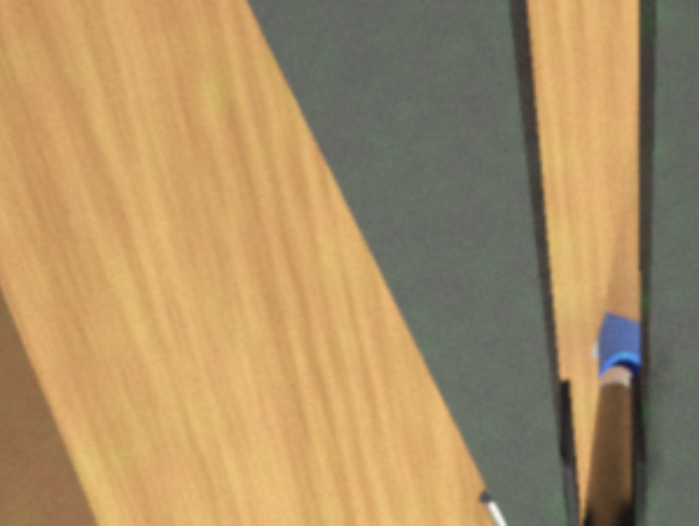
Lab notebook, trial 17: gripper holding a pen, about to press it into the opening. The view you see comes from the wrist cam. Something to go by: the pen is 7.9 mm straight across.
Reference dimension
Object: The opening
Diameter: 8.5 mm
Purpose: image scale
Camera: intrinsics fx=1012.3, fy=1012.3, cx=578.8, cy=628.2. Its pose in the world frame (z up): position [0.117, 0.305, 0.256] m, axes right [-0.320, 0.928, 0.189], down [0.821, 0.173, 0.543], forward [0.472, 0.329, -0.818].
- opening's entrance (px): [624, 377]
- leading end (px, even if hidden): [616, 383]
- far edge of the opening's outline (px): [626, 395]
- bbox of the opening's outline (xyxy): [606, 359, 642, 395]
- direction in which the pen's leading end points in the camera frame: [0.05, -0.49, 0.87]
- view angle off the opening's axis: 16°
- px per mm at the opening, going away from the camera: 4.3
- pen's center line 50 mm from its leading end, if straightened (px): [623, 459]
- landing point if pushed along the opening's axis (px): [616, 377]

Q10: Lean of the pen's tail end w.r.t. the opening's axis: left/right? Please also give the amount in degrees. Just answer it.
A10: left, 3°

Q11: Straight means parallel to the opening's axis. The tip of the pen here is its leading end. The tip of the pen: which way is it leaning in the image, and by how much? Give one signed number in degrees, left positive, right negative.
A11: -3°

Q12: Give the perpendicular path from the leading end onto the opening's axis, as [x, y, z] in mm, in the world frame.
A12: [-0.7, 1.8, 0.4]

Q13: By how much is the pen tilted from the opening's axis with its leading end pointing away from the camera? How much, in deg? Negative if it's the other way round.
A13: +1

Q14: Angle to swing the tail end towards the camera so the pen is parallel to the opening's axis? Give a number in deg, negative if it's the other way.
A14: -1

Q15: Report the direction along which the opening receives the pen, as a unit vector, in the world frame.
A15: [0.00, 0.20, -0.98]
